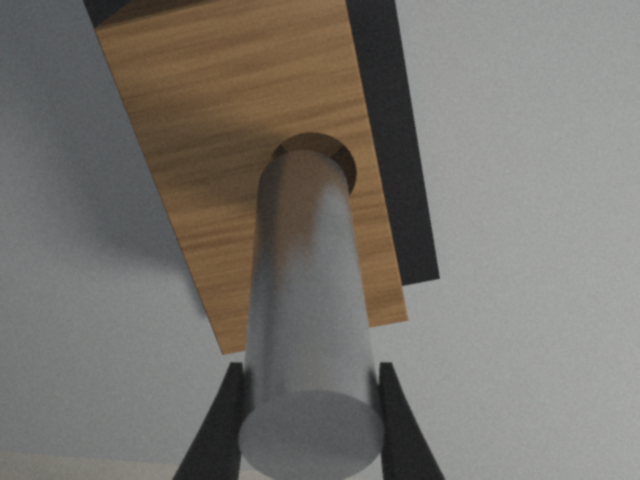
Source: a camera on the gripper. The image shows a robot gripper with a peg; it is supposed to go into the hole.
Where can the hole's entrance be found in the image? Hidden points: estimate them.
(312, 174)
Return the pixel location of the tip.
(302, 190)
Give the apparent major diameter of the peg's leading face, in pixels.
89 px
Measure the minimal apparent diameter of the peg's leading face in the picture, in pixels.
77 px
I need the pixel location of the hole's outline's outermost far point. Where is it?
(310, 214)
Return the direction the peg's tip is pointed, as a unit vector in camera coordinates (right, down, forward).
[-0.04, -0.57, 0.82]
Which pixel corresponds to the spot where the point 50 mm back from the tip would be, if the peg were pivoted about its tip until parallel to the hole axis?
(299, 271)
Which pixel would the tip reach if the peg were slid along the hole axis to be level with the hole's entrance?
(303, 183)
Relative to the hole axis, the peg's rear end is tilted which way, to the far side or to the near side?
far side
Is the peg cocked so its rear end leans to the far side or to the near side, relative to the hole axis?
far side
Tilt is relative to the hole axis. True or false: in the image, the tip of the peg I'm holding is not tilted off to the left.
False
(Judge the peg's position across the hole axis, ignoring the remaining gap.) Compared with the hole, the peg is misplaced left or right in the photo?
Left
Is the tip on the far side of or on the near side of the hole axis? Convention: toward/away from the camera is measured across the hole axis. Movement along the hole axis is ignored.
far side
